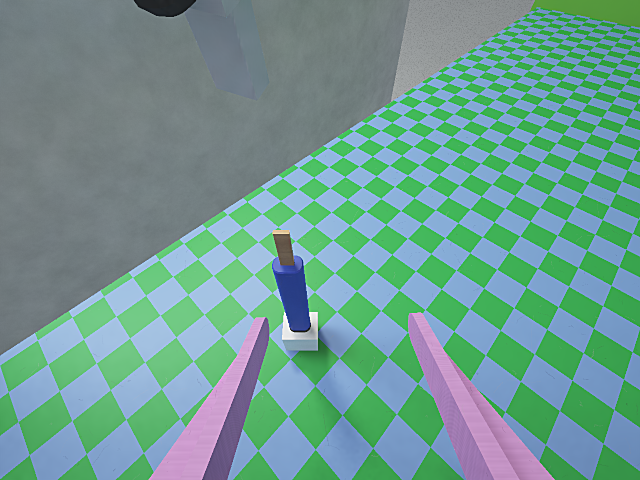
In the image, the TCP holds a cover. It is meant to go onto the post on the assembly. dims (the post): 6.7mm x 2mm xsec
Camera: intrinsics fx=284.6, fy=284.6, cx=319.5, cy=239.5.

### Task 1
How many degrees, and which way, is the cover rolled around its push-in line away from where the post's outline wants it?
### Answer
24° clockwise.

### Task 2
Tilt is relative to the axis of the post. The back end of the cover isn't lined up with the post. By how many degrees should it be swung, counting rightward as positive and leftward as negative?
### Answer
+5°

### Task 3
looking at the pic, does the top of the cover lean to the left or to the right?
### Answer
left

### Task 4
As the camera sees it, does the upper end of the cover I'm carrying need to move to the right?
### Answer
Yes

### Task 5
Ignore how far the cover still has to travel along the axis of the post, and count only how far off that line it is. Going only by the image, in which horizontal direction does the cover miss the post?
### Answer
Leftward

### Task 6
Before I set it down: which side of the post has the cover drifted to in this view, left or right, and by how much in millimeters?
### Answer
Left, 1.8 millimeters

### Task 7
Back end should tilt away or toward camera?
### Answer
away
